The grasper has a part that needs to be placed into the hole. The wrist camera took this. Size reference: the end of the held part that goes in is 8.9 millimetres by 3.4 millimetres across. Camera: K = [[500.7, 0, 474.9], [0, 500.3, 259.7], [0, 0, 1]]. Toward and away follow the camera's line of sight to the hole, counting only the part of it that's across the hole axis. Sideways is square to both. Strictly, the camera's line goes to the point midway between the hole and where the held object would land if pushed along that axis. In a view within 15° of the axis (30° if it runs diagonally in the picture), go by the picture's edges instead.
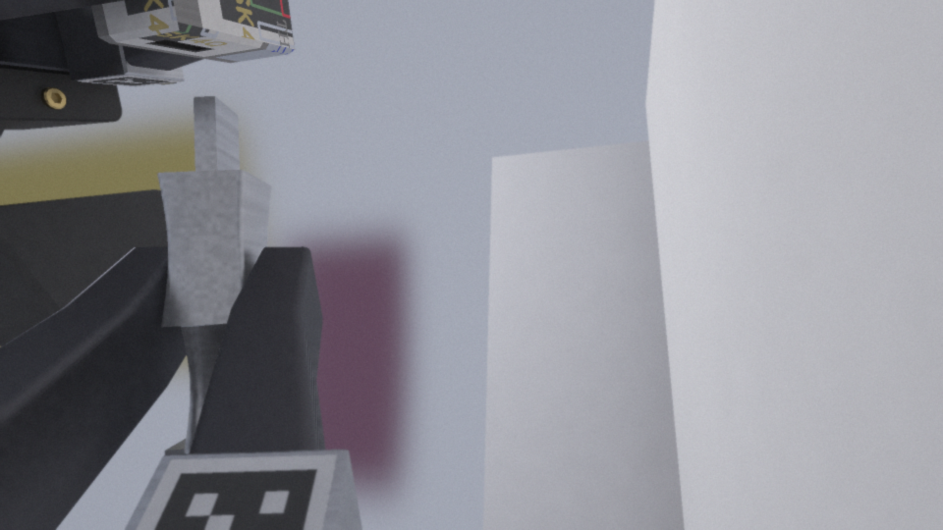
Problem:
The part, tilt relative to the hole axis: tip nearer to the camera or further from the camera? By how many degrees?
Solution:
Further, 14°
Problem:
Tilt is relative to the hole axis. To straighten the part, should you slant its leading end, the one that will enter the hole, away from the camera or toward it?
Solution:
toward
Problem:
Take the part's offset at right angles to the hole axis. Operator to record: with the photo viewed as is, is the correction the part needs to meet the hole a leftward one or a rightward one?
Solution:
Leftward
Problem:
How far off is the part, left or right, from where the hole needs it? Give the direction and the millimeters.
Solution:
3.6 mm right
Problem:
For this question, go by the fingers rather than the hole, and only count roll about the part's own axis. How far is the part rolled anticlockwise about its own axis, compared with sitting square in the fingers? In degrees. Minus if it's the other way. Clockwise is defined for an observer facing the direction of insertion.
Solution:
0
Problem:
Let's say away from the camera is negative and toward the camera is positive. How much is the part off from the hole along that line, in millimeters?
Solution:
+2.4 mm
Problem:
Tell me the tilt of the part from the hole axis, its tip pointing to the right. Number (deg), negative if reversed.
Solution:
8
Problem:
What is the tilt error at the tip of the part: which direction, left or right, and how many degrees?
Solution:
Right, 8°
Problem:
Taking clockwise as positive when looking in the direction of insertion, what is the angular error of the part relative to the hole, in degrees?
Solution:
22°
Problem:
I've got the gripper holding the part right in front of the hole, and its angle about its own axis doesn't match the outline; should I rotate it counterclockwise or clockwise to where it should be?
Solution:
Rotate it 22° counterclockwise.
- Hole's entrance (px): (181, 46)
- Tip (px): (216, 105)
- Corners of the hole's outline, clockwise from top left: (146, 43), (165, 40), (213, 49), (195, 52)
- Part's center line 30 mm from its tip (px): (222, 282)
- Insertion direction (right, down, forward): [-0.07, -0.97, -0.23]
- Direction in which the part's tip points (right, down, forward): [-0.06, -1.00, 0.05]
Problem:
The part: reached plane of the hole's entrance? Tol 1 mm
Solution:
No
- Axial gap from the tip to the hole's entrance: 9.8 mm
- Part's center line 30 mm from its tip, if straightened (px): (248, 276)
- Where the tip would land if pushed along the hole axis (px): (205, 43)
